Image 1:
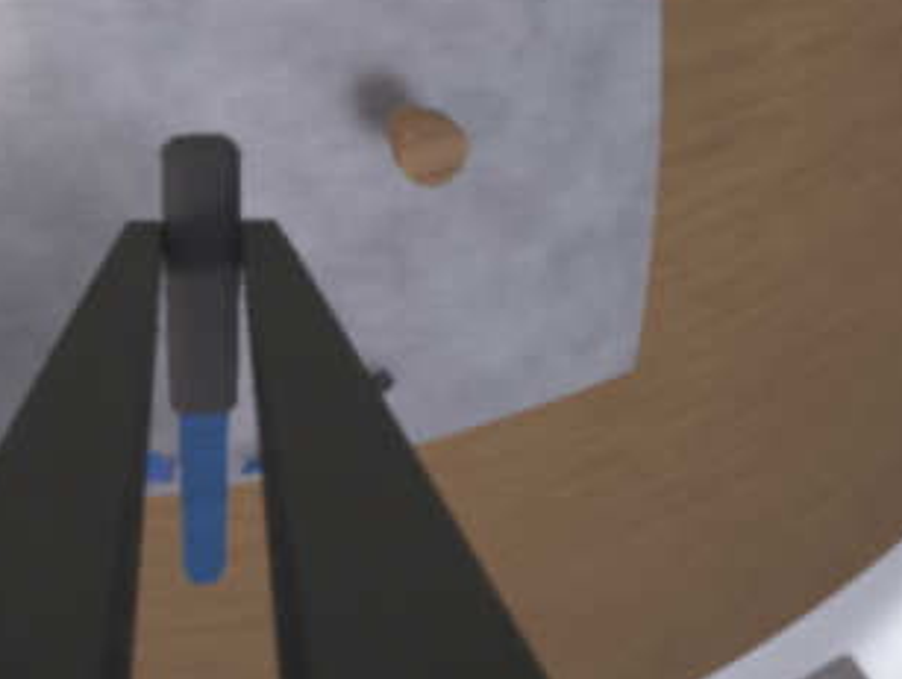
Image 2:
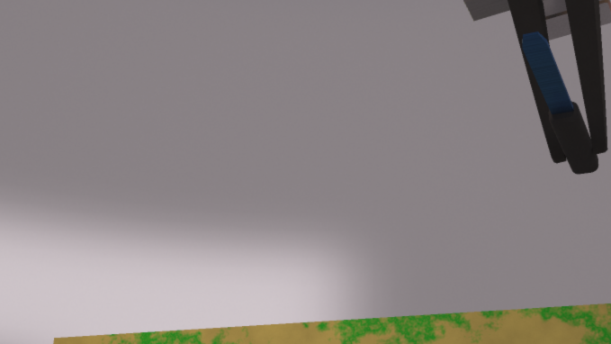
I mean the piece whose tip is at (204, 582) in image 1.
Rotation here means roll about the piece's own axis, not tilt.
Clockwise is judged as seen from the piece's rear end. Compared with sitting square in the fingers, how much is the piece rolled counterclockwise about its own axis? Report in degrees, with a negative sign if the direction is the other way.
+6.1
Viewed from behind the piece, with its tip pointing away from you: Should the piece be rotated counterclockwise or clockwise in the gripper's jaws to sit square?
Clockwise
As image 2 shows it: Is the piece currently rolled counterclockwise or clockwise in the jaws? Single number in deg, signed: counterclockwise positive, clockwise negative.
-6.1
